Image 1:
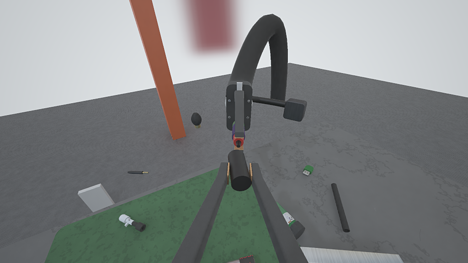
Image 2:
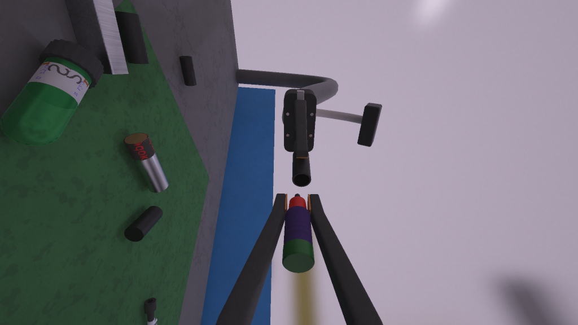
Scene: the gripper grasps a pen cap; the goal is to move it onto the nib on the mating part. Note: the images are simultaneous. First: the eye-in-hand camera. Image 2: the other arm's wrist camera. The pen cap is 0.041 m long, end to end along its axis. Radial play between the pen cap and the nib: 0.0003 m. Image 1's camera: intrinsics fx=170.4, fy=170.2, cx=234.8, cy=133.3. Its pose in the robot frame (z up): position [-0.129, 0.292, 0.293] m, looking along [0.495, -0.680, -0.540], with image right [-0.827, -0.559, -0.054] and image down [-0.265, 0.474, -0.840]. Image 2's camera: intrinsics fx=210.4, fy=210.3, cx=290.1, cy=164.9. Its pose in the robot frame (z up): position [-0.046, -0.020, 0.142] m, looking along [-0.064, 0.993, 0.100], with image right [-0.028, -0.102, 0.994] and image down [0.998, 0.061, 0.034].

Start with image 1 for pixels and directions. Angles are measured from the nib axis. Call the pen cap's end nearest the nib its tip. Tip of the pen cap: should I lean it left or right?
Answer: Right.
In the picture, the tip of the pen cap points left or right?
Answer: left
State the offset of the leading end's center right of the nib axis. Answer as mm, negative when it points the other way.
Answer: -2.8
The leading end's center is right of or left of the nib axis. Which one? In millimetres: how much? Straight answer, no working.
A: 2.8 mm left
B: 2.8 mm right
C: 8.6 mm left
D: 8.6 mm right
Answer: A
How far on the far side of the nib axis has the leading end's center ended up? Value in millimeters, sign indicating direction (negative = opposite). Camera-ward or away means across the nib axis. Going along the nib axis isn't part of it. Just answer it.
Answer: -4.4
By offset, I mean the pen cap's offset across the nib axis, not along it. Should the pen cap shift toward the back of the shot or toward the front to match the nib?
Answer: Toward the back
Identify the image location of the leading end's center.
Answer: (236, 156)
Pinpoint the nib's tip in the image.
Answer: (238, 146)
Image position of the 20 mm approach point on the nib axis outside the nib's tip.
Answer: (238, 155)
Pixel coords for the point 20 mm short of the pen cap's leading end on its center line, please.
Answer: (238, 168)
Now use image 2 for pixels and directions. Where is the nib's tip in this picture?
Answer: (297, 195)
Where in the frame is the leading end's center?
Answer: (301, 180)
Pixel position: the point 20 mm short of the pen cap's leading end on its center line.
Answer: (301, 167)
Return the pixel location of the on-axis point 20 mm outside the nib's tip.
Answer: (297, 182)
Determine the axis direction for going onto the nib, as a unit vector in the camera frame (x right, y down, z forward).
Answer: [-0.02, 0.49, -0.87]
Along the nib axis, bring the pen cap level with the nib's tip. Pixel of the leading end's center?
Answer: (302, 198)
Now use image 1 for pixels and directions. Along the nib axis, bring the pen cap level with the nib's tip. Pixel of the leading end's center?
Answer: (236, 143)
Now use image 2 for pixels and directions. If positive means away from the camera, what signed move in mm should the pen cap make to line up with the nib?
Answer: -3.1 mm
